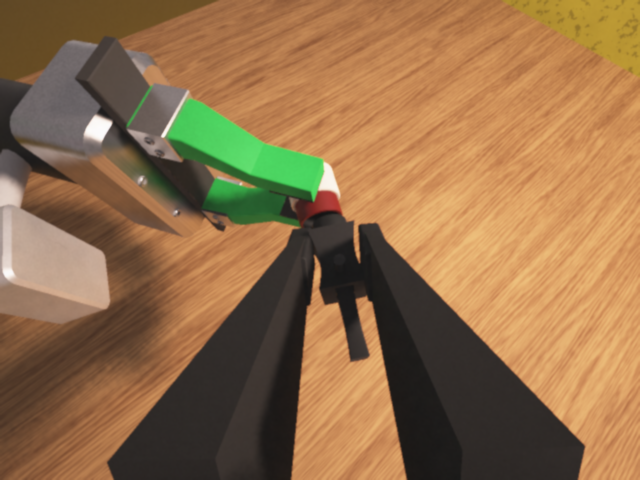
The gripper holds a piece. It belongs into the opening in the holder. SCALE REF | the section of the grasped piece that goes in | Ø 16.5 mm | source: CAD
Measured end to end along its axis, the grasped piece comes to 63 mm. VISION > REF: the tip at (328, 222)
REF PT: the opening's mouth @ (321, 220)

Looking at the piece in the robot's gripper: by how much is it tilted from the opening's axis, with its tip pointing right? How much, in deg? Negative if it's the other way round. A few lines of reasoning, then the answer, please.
Tip at (328, 222)
50 mm back along its center line: (352, 327)
If it were straight, that would be at (360, 326)
The difference has a component of 8.1 px left
At about 2.39 px/mm, that's 8.1 / 2.39 = 3.4 mm
Its rear end leans asin(3.4 / 50) = 4° that way, so its tip points right
So: 4
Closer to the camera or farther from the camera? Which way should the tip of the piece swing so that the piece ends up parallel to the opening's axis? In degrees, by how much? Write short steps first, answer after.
If it were straight, the piece would be seen about 66° from end-on
It's seen about 65° from end-on
Its rear end leans 66 - 65 = 1° closer to the camera, so its tip points farther from the camera
So: 1° closer
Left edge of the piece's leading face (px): (312, 225)
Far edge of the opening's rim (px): (323, 227)
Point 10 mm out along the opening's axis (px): (327, 239)
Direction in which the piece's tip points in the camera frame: [-0.19, -0.90, 0.38]
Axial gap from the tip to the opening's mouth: 1.9 mm
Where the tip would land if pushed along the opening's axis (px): (327, 218)
